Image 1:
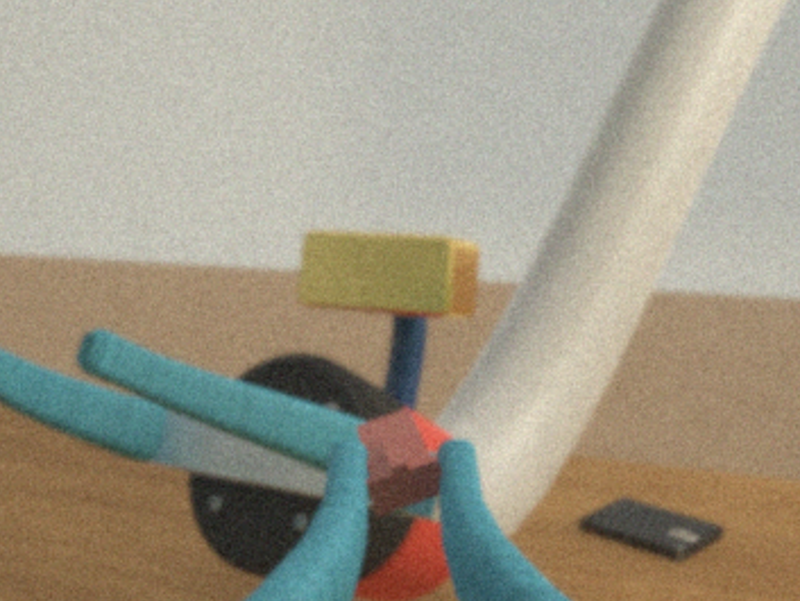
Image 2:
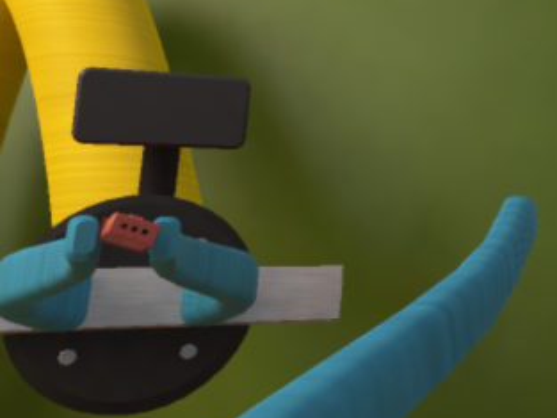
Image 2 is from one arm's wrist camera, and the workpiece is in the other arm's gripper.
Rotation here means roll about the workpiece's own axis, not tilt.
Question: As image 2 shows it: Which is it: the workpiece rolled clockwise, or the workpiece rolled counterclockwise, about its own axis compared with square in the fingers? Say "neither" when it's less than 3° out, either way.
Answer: clockwise

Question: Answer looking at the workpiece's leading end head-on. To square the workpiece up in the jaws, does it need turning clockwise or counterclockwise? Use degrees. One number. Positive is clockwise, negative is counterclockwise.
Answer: -16.7

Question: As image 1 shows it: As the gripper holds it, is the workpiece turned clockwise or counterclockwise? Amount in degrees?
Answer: 16.7° counterclockwise
